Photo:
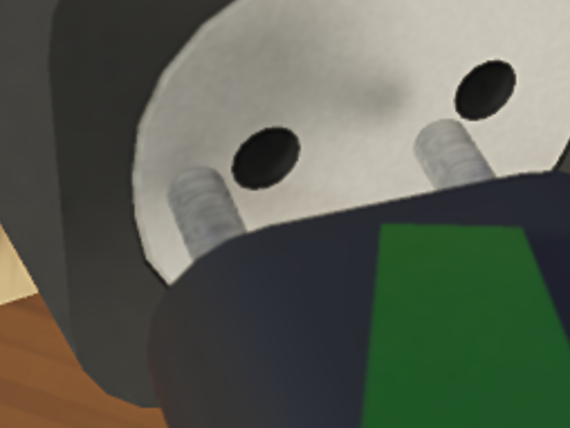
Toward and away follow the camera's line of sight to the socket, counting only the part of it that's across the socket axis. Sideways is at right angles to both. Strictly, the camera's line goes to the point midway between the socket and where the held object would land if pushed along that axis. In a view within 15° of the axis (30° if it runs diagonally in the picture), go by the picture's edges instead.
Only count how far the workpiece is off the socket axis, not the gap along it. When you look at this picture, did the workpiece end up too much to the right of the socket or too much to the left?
left
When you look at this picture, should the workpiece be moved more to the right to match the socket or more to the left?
right
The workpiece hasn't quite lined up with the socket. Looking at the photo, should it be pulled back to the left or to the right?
It should be pulled back to the right.
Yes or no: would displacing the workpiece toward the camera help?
No
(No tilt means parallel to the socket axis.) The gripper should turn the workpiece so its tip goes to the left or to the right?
So the tip goes to the left.
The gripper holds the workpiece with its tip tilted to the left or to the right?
The tip is tilted to the right.
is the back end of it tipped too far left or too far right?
left
